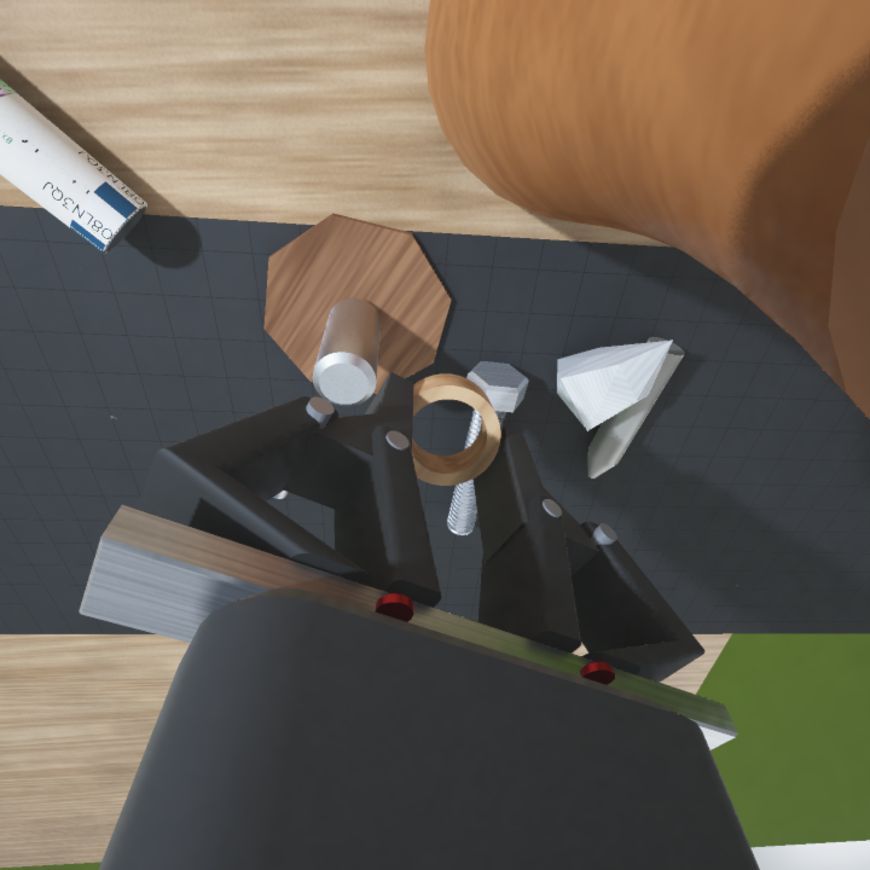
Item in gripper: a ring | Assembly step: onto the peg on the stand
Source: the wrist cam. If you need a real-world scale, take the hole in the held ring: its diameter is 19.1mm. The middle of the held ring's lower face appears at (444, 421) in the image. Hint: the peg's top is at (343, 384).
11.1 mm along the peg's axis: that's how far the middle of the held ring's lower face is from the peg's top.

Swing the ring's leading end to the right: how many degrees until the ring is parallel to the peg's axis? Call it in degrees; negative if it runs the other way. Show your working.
Leading end at (444, 421)
10 mm back along its center line: (447, 435)
If it were straight, that would be at (447, 445)
The difference has a component of 1.1 px to the left
At about 4.12 px/mm, that's 1.1 / 4.12 = 0.3 mm
Its tail end leans asin(0.3 / 10) = 2° that way, so its leading end points to the right
Answer: -2

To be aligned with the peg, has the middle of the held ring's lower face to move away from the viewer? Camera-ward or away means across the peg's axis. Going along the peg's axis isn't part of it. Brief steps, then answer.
Leading end at (444, 421), peg at (343, 384)
Gap along the axis ≈ 11.1 mm
Pushed straight on, it lands at (442, 398)
Its miss has a component of 10.3 px away from the viewer
Scale that way ≈ 3.13 px/mm
Offset = 10.3 / 3.13 = 3.3 mm
Answer: No

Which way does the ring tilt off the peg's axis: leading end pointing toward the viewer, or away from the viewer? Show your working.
If it were straight, the ring would be seen about 36° from end-on
It's seen about 20° from end-on
Its tail end leans 36 - 20 = 16° toward the viewer, so its leading end points away from the viewer
Answer: Away

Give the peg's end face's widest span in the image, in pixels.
49

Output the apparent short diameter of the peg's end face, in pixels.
41

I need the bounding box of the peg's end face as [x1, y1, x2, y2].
[319, 362, 368, 404]

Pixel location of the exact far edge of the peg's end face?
(344, 404)

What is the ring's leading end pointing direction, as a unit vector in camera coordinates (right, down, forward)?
[-0.04, -0.36, 0.93]

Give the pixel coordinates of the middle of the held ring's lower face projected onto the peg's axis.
(339, 407)
